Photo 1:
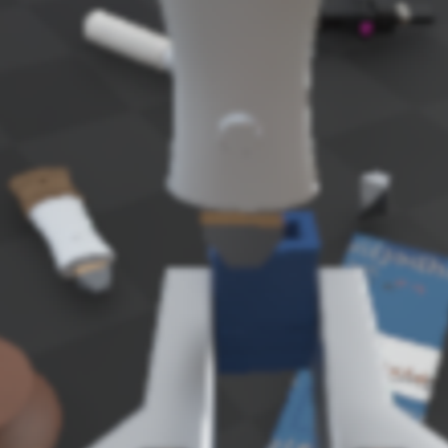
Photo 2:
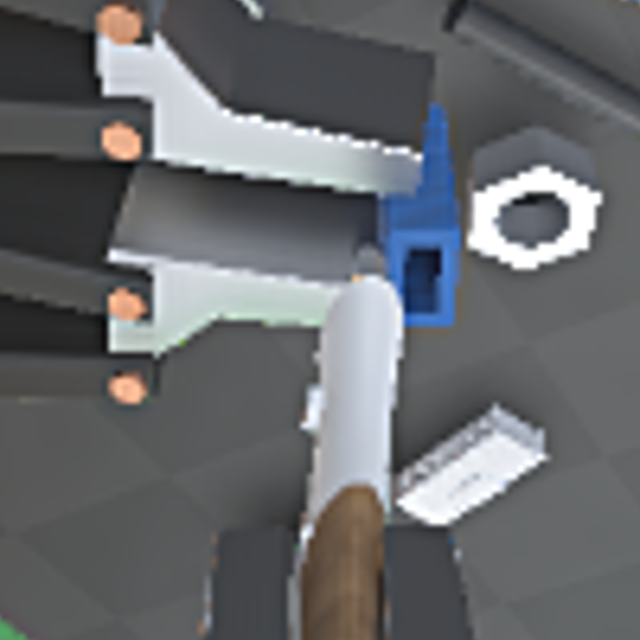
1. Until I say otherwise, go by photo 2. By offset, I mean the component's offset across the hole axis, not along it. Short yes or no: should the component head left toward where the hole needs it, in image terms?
No
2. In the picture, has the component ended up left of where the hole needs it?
Yes
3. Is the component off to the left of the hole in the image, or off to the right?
It's off to the left.
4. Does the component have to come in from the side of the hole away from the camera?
No
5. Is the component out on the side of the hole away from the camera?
No
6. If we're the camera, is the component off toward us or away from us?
toward us
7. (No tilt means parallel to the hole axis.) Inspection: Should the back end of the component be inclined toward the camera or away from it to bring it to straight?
The back end should be inclined 1.7° away from the camera.
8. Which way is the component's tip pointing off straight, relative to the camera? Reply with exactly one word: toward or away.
away
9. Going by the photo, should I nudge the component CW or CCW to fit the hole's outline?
Nudge it 8.7° CCW.
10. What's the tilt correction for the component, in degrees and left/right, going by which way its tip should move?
5.1° left
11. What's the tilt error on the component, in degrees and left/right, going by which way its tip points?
5.1° right
